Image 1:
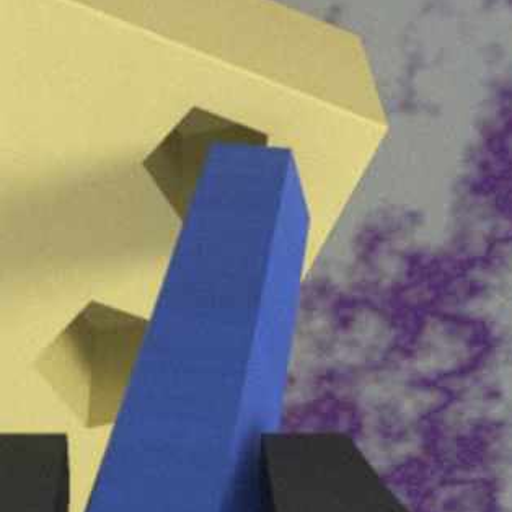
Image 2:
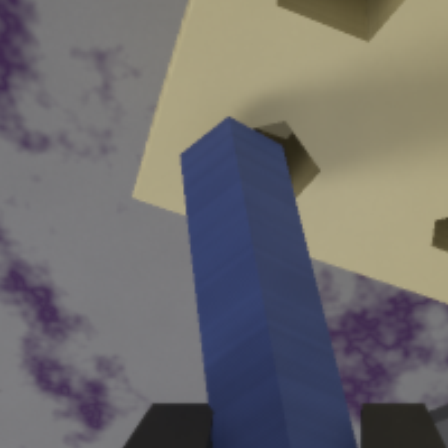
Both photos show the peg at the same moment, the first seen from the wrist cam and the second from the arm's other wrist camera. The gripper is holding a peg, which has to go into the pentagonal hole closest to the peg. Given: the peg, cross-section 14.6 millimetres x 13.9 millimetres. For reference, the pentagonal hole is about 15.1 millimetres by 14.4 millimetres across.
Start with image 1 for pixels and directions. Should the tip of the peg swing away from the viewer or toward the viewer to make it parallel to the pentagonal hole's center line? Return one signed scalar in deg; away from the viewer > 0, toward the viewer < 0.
-3
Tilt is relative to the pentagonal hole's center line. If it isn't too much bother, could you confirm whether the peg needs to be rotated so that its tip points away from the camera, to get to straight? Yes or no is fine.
No
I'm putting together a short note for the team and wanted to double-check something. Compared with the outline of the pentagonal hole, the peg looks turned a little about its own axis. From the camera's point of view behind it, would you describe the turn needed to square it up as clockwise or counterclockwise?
Clockwise
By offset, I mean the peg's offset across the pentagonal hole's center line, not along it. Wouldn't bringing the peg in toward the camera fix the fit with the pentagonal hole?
Yes
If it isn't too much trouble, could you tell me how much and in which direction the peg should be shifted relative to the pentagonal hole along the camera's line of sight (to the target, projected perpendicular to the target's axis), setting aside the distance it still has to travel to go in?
2.6 mm toward the camera
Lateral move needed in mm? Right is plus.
-4.6 mm
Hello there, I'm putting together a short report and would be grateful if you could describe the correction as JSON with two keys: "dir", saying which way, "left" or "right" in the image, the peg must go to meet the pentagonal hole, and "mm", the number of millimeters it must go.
{"dir": "left", "mm": 4.6}
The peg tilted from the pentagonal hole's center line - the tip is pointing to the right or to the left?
right
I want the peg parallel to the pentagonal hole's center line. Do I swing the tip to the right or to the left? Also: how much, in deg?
left, 9°
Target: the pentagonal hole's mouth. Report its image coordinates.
[209, 167]
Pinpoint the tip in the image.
[250, 192]
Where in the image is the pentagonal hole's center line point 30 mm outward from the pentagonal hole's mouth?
[215, 308]
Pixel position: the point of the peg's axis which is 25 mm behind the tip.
[223, 299]
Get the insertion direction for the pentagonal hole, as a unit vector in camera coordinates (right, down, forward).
[0.01, -0.62, 0.78]
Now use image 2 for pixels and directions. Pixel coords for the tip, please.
[232, 162]
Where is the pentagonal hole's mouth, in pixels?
[266, 167]
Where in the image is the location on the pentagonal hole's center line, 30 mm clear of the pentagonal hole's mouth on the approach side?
[256, 286]
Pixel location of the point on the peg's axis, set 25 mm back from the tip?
[250, 264]
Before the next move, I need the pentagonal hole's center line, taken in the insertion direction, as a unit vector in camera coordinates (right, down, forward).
[-0.01, -0.68, 0.73]
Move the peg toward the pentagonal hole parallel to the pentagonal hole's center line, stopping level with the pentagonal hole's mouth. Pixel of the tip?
[233, 155]
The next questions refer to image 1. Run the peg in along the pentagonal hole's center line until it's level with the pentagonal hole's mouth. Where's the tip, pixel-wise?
[249, 183]
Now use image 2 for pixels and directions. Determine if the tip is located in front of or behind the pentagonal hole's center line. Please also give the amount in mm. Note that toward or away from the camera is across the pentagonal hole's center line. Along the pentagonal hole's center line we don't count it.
in front, 1.3 mm
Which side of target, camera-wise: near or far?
Near.
